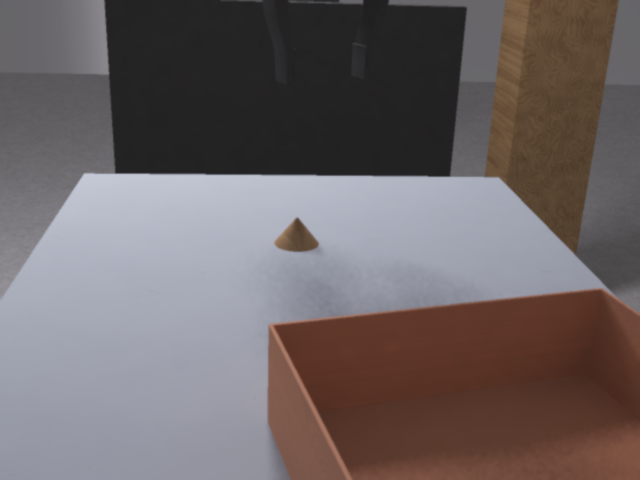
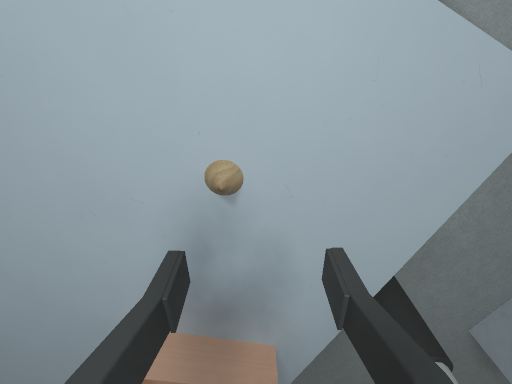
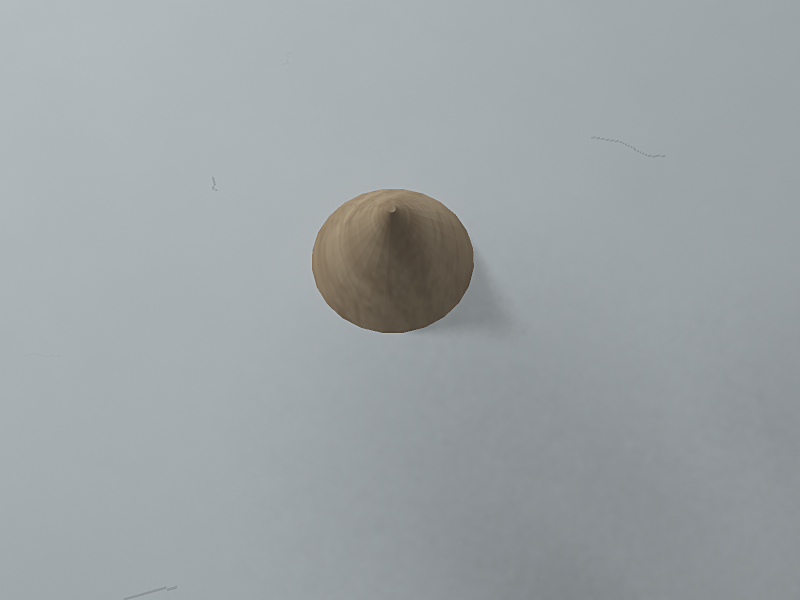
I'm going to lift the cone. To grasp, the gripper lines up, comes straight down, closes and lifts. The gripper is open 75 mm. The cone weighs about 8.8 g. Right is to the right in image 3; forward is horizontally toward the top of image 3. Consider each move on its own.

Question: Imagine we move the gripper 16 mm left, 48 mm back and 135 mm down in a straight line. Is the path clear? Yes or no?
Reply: Yes

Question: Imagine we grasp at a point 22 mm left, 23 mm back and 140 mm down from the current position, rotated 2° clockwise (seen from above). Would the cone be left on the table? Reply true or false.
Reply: true

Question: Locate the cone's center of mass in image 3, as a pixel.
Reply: [392, 246]
